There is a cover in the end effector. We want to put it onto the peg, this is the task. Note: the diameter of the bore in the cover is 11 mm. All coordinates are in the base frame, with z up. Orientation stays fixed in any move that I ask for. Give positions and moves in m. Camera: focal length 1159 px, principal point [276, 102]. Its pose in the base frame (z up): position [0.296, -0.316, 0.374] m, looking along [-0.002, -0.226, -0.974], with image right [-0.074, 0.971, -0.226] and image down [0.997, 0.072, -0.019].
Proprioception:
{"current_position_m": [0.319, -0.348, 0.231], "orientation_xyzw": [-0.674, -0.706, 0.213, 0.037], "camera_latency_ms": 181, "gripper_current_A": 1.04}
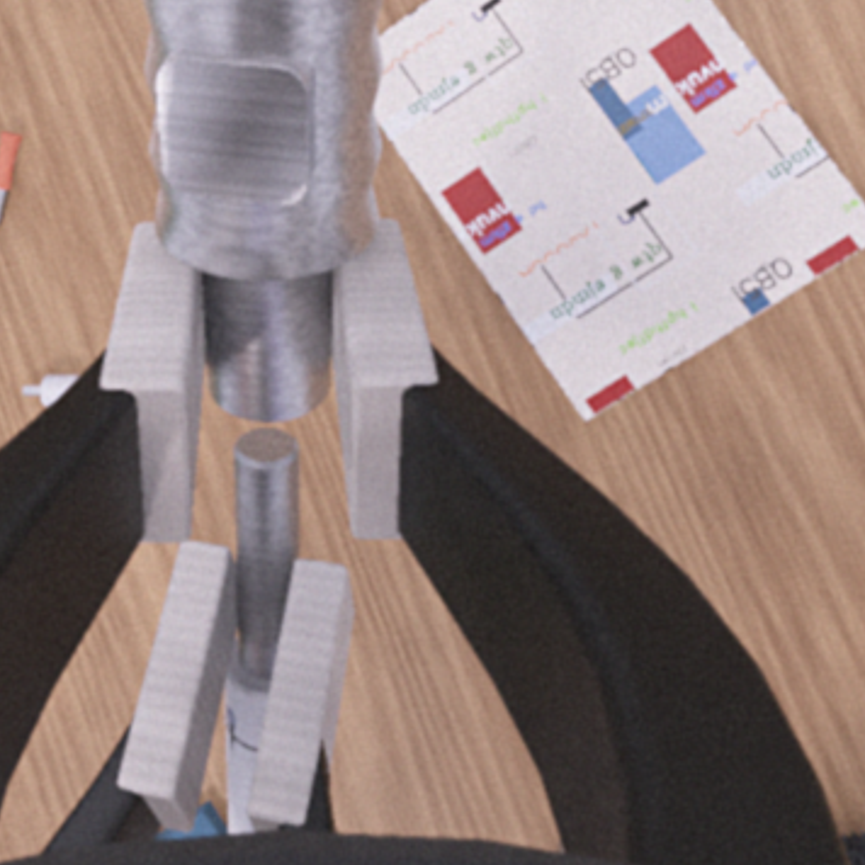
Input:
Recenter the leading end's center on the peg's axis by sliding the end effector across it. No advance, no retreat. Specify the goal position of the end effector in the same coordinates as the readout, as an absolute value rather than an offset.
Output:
[0.312, -0.354, 0.211]
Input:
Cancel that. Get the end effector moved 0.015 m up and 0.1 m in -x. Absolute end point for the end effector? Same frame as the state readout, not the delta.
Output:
[0.219, -0.348, 0.246]
